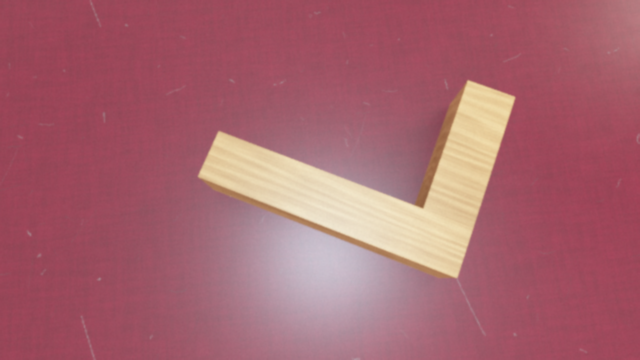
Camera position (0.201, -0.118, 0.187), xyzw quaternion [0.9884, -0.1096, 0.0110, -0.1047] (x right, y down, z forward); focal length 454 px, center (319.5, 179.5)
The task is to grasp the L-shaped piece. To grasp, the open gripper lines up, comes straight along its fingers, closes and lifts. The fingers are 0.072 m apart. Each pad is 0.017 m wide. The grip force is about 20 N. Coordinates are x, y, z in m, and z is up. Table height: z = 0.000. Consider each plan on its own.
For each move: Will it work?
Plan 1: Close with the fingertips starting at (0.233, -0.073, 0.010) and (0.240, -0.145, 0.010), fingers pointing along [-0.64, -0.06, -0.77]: Yes.
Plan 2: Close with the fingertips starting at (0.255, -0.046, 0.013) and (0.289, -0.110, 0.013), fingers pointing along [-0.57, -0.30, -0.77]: Yes.
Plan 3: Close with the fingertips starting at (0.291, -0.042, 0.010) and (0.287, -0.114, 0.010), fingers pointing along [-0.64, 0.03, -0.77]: No.
